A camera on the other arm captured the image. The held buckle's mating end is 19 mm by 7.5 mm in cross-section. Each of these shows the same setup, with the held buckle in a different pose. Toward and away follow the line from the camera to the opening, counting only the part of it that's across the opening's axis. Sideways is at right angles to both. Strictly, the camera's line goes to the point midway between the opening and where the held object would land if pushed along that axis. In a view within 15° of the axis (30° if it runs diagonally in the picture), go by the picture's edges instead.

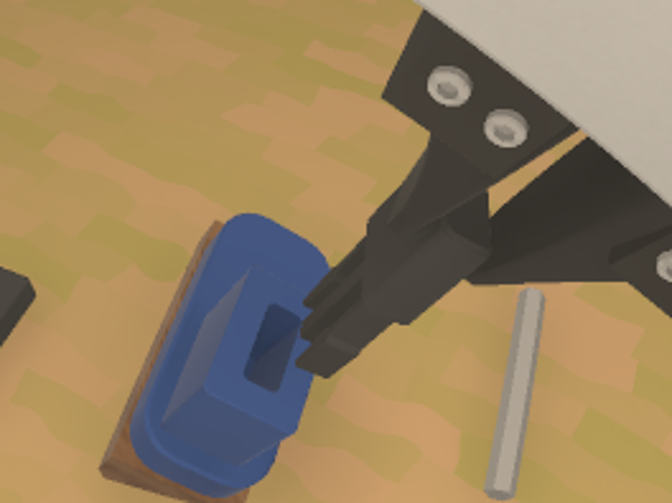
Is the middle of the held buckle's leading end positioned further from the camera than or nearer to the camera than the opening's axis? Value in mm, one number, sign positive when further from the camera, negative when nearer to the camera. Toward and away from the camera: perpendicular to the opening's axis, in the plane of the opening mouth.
2

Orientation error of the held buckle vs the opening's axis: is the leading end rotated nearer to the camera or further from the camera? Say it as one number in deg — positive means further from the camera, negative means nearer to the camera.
-7

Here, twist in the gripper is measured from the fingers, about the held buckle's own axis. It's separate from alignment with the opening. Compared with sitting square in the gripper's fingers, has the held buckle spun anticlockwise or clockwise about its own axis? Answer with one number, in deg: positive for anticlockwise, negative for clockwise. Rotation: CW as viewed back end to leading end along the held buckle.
10
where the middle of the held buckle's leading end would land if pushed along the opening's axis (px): (291, 356)
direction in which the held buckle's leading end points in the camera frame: [-0.50, 0.47, 0.73]

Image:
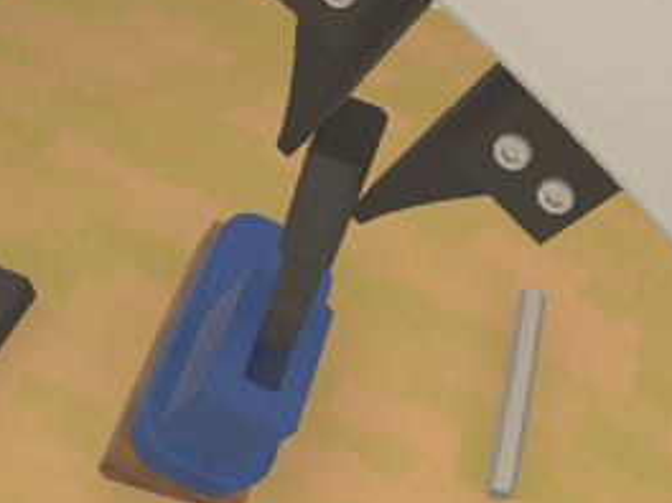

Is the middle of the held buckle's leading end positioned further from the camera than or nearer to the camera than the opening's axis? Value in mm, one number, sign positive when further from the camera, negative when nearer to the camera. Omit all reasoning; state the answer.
5

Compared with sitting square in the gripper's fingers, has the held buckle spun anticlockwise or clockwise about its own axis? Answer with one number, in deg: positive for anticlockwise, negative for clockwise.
11
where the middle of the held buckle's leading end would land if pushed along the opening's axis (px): (279, 324)
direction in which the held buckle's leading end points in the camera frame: [-0.25, 0.64, 0.73]

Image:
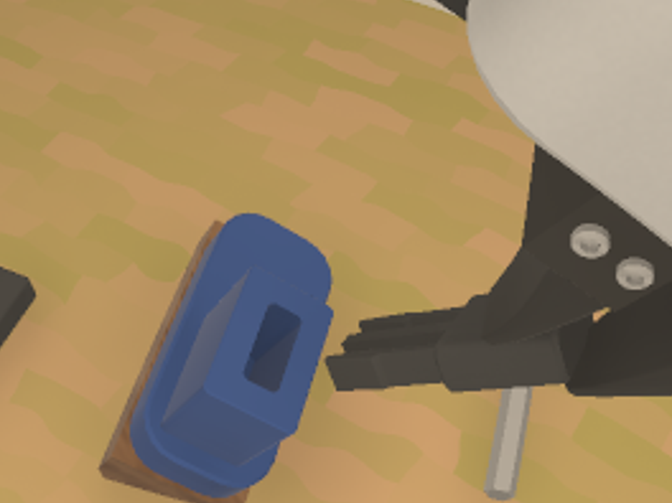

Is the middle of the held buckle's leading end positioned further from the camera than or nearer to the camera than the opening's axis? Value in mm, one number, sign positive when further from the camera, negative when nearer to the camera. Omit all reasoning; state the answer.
7

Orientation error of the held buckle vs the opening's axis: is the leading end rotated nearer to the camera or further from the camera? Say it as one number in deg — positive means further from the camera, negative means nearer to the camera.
-13

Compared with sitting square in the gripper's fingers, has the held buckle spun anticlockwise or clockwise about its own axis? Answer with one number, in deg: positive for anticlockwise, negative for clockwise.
-26
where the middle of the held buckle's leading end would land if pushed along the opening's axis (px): (327, 370)
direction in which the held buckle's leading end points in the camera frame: [-0.80, 0.10, 0.59]

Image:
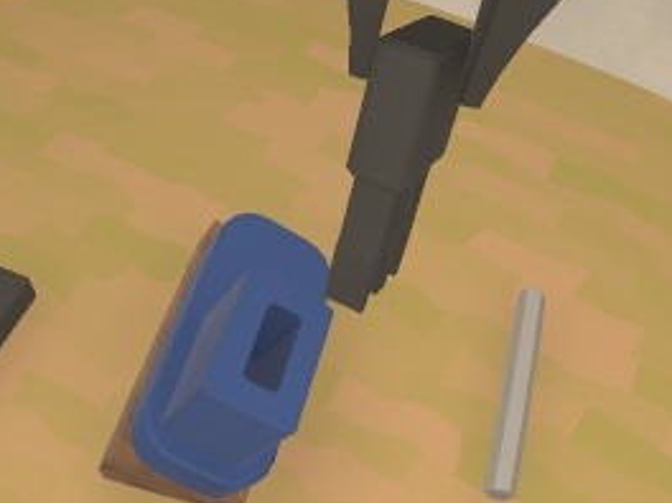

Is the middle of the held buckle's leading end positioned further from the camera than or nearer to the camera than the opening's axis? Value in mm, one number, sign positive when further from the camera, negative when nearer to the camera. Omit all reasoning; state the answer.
4

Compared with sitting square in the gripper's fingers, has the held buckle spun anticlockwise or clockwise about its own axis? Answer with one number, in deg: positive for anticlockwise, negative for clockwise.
-19
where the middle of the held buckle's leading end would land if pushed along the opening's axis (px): (289, 343)
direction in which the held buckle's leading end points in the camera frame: [-0.20, 0.76, 0.62]

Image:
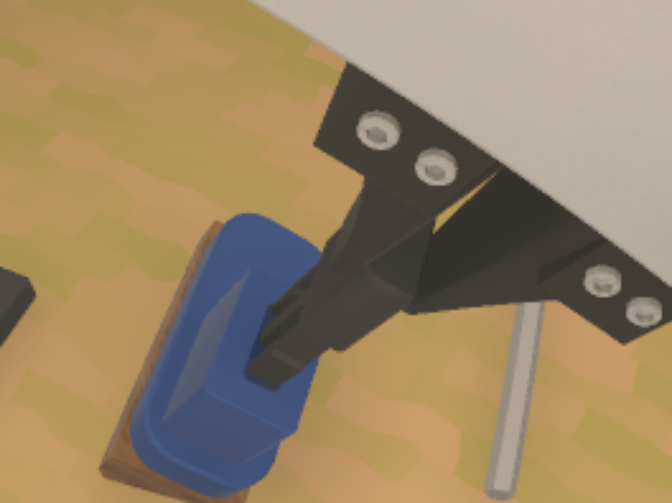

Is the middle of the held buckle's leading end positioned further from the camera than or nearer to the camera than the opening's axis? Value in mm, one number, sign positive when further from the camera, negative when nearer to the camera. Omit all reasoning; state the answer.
0

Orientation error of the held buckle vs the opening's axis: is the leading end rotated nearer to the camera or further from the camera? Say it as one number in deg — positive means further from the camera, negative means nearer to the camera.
0

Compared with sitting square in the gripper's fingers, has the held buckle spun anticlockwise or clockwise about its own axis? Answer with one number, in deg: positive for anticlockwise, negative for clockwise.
0
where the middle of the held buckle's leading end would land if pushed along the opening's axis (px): (273, 346)
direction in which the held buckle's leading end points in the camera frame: [-0.47, 0.37, 0.80]

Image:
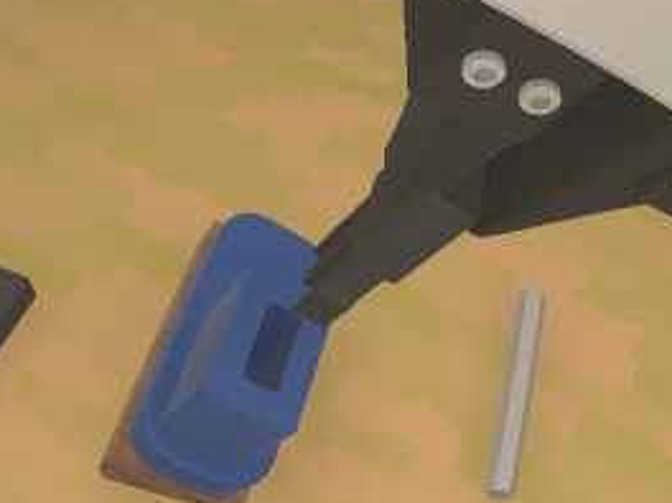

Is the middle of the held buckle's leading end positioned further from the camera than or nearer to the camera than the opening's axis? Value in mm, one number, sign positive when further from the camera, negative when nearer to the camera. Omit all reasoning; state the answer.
10

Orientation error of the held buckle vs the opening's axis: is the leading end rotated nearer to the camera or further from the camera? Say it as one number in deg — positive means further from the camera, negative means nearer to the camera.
0

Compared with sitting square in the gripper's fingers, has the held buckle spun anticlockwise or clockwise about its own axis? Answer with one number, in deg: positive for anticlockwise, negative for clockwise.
-15
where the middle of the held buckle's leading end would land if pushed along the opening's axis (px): (291, 311)
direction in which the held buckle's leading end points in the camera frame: [-0.47, 0.37, 0.80]

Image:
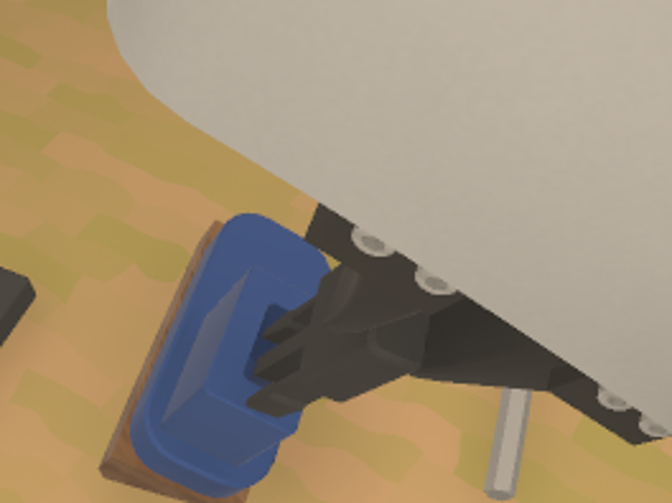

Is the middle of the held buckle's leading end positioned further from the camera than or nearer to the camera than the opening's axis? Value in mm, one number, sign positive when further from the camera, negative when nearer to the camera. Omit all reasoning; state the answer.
-7

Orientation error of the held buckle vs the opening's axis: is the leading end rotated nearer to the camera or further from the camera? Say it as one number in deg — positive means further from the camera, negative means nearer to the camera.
4

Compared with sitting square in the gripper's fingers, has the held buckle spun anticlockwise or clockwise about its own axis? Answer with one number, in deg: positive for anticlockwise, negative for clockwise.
7
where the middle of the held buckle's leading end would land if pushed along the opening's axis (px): (264, 379)
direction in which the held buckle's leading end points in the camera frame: [-0.48, 0.28, 0.83]

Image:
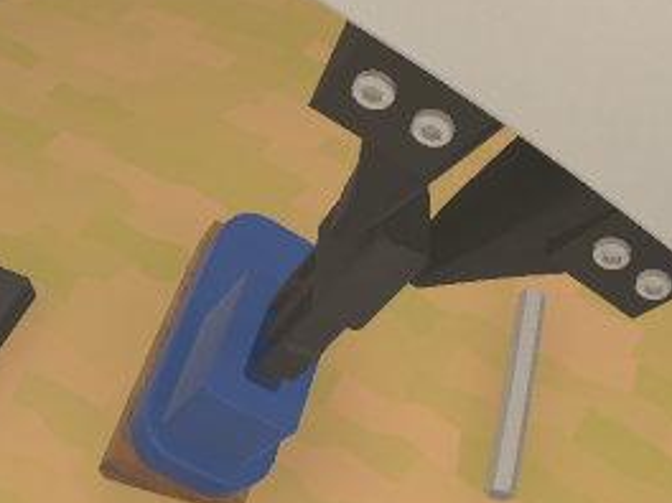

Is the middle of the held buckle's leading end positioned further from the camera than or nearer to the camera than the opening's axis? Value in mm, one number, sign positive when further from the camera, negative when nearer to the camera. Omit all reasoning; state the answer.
0

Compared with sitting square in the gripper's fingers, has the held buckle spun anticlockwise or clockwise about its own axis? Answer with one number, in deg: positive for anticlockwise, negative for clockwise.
10
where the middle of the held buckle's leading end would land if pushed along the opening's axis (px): (273, 348)
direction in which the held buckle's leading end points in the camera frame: [-0.44, 0.47, 0.76]
